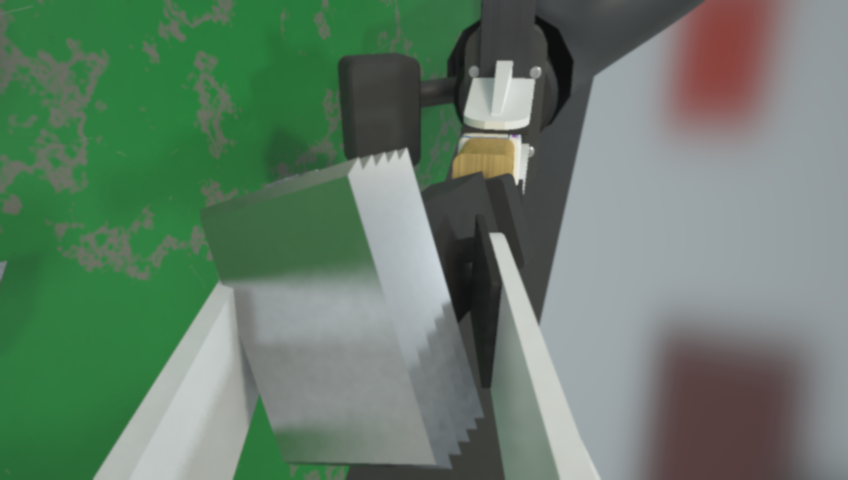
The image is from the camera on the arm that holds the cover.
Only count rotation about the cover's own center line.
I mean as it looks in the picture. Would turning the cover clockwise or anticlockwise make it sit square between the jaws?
clockwise

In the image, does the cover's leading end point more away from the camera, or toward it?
away

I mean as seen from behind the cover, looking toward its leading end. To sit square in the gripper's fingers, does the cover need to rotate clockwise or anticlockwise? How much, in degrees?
clockwise, 18°
